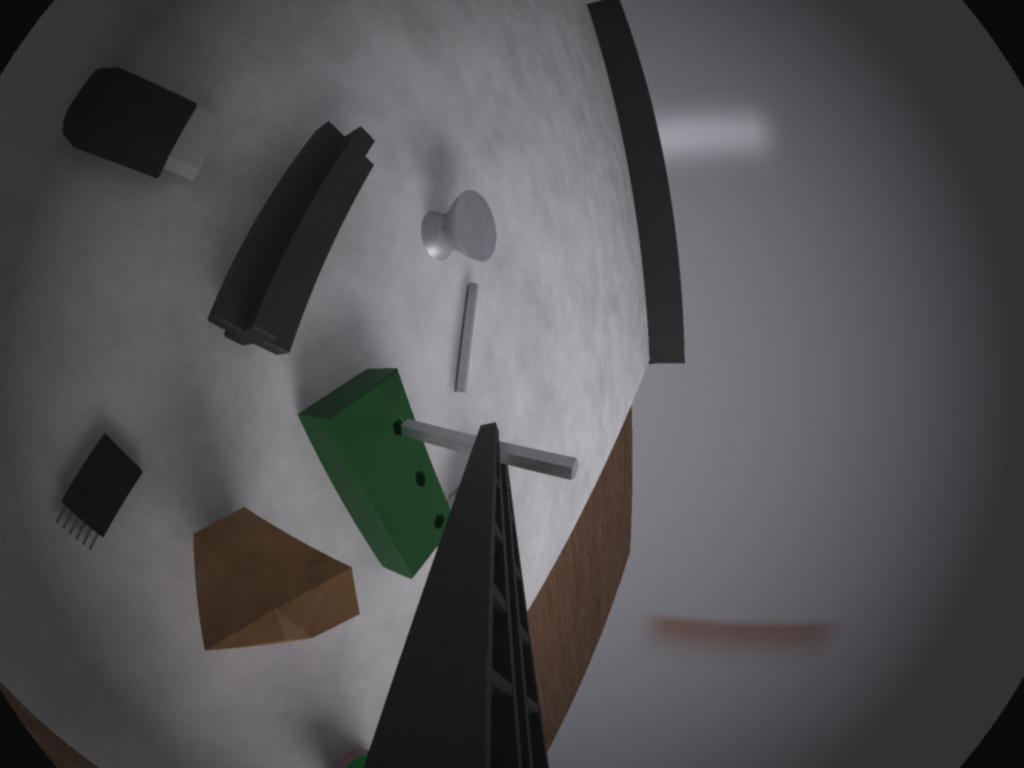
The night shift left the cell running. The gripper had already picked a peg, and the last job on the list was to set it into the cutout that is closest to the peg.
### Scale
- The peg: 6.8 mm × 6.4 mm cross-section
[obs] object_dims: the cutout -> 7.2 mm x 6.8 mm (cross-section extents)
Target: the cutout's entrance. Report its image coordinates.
(399, 427)

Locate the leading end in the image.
(406, 427)

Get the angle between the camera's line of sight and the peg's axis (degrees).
49

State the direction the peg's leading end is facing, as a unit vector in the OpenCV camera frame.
[-0.88, -0.13, 0.45]

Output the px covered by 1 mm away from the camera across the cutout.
1.8

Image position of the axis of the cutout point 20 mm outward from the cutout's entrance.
(437, 431)

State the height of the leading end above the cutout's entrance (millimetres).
7

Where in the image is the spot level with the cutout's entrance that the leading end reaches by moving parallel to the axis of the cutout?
(393, 426)

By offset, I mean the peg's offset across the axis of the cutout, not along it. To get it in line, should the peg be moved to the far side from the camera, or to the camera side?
To the far side from the camera, 3 mm.

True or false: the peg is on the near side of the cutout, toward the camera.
True

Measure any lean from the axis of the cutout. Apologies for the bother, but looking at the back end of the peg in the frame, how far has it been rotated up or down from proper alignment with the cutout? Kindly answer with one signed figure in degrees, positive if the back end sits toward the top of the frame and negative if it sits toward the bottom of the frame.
-7°

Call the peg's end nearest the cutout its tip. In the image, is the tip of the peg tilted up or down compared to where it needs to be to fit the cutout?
up

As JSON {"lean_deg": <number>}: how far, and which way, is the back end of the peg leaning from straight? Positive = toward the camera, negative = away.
{"lean_deg": -2}

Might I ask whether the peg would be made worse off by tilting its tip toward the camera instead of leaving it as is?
Yes

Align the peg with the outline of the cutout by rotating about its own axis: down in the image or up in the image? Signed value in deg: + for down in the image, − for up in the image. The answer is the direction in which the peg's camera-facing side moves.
-7
